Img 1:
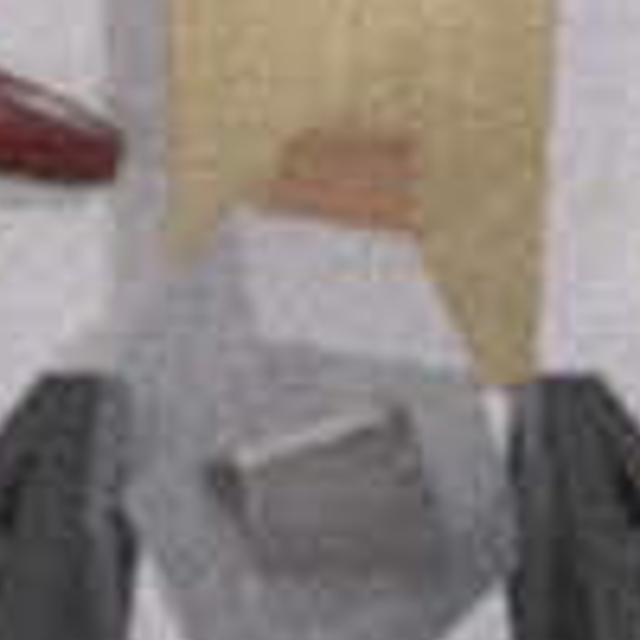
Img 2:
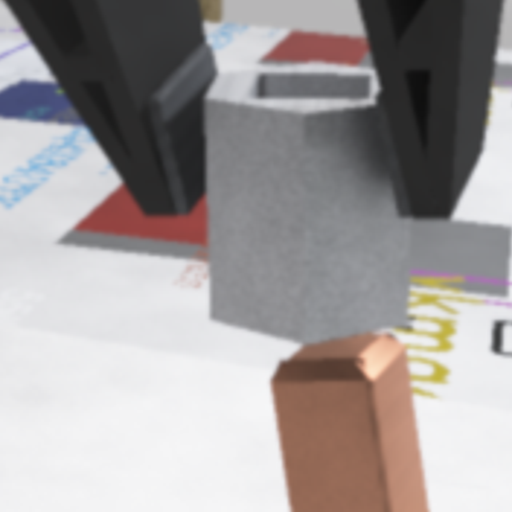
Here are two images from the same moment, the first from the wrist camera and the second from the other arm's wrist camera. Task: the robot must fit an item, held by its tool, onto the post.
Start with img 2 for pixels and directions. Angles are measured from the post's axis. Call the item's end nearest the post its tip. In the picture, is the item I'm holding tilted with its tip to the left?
Yes
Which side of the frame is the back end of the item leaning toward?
Right
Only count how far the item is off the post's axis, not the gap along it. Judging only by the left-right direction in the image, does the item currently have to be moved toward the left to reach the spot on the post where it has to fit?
No
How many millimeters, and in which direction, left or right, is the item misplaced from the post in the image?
2.0 mm, left
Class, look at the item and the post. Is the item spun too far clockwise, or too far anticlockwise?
anticlockwise
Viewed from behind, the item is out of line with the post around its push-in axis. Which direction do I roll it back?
Clockwise
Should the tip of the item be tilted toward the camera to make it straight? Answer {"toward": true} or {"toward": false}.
{"toward": true}
